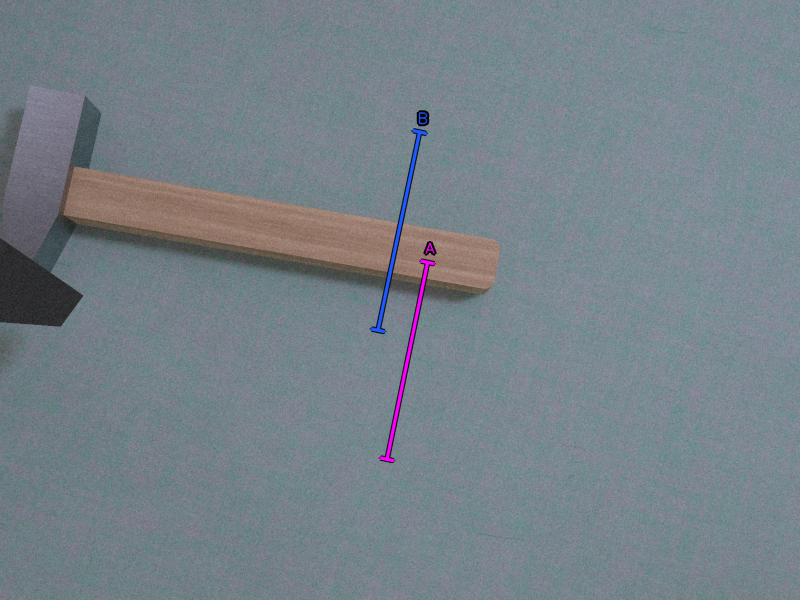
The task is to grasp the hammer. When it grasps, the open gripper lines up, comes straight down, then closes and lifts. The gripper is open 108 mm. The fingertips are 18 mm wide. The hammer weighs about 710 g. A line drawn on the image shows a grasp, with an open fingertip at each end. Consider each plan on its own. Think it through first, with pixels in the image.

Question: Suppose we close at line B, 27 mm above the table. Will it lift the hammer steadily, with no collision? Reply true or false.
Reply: Open fingertips: (377, 330) and (419, 132)
Way in: clear.
Between the pads: nothing. They close 4 mm short of it.
Answer: false

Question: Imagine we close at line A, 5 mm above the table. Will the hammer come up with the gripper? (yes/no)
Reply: Open fingertips: (387, 459) and (427, 262)
Way in: a finger hits the hammer at (444, 259).
Answer: no
